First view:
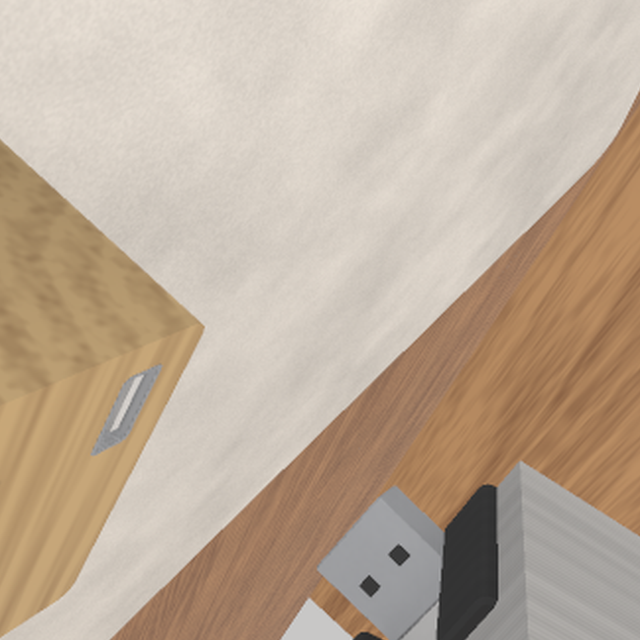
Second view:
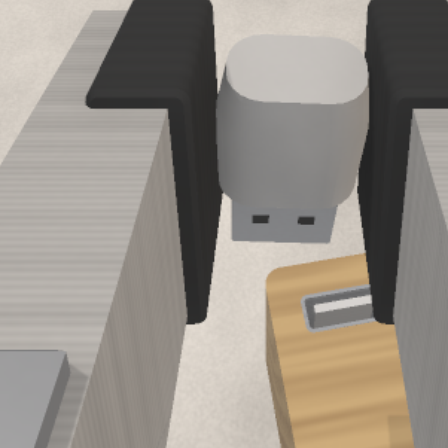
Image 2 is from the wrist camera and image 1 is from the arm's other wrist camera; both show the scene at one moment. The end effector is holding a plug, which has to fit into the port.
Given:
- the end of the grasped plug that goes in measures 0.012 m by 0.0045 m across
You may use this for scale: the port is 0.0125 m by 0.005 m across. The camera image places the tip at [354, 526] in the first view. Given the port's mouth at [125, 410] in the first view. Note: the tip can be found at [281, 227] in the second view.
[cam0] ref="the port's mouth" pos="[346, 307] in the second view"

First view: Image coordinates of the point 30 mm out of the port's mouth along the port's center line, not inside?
[316, 586]

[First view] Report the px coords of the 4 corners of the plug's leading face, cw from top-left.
[378, 496], [395, 483], [332, 554], [314, 568]

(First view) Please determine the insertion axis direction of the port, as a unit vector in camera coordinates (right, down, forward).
[-0.74, -0.67, 0.03]

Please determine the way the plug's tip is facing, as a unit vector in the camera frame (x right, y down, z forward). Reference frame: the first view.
[-0.72, -0.69, 0.01]

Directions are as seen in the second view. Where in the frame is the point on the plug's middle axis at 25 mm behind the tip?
[294, 99]

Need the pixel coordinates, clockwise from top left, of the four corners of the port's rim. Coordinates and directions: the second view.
[303, 299], [380, 285], [388, 315], [310, 329]

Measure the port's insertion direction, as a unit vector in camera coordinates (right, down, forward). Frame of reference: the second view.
[-0.02, 0.63, 0.78]

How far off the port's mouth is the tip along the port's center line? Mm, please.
29.3 mm

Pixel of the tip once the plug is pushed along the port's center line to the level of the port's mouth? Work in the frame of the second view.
[278, 319]

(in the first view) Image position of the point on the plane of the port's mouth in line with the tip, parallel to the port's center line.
[156, 345]

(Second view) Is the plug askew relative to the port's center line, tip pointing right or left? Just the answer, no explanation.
left

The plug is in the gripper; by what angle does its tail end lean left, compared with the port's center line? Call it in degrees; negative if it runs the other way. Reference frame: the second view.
-2

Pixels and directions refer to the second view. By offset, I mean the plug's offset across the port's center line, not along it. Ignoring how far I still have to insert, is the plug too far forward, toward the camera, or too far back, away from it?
It's too far forward.

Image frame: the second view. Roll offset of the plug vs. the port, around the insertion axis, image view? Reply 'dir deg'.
cw 11

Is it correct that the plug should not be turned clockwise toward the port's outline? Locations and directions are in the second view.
Yes

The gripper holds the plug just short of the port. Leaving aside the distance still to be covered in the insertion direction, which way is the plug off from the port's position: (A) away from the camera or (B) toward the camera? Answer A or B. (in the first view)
B

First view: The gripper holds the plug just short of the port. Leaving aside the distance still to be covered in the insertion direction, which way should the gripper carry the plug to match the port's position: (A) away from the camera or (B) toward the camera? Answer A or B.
A
